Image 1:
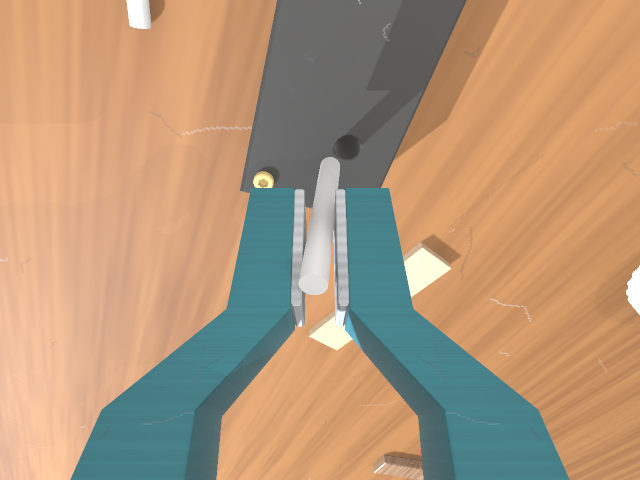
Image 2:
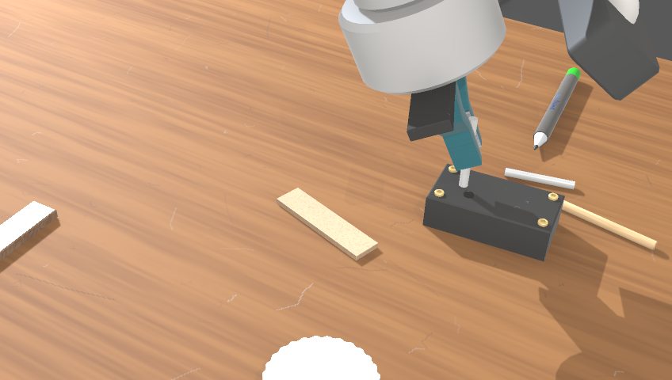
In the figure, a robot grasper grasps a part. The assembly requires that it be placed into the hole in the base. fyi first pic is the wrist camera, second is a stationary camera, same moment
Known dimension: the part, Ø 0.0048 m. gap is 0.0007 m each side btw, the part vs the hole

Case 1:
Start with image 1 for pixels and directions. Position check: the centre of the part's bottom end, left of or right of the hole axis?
left
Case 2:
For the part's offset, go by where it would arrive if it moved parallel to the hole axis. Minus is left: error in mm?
-4.6 mm
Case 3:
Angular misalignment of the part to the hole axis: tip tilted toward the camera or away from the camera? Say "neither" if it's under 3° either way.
neither
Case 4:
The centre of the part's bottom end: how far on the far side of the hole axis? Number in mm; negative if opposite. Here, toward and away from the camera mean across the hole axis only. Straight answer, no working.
+3.0
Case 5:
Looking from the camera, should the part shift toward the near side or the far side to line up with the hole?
Near side
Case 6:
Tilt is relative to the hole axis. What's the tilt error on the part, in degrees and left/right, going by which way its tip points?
5° right
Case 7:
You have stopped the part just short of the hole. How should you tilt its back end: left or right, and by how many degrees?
Right, 5°
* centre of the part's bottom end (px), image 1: (330, 166)
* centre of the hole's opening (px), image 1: (348, 147)
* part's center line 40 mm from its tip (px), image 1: (313, 282)
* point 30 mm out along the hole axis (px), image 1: (357, 220)
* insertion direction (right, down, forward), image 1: [0.00, -0.63, 0.78]
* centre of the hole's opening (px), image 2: (469, 194)
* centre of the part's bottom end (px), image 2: (463, 185)
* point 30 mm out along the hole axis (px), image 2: (476, 148)
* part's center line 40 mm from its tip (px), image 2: (473, 119)
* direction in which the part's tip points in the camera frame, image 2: [-0.05, 0.85, 0.53]
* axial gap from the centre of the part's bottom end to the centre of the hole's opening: 2.7 mm
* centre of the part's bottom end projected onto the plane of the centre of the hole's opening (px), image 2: (462, 189)
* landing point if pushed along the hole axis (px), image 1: (330, 160)
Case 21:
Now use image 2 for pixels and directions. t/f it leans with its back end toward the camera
false
